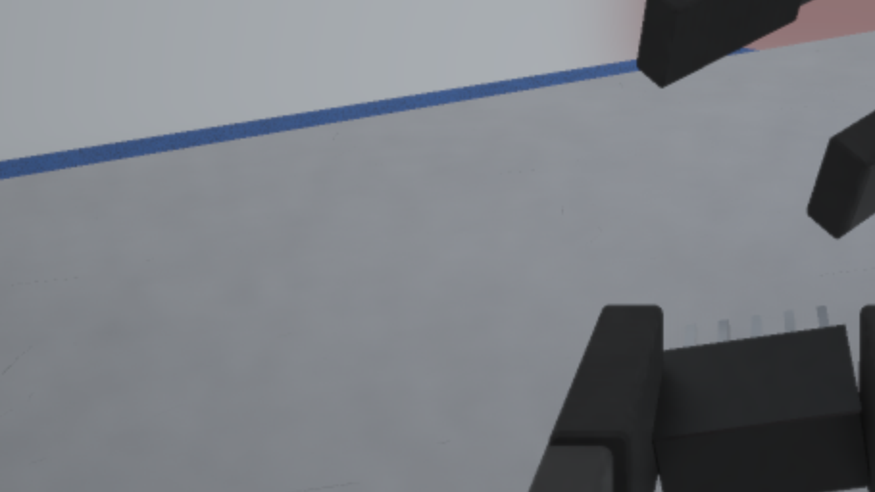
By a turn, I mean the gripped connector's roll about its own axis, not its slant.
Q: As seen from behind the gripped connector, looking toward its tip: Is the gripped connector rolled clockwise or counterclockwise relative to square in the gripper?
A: Counterclockwise
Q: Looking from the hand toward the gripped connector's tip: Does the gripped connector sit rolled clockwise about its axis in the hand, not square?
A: No
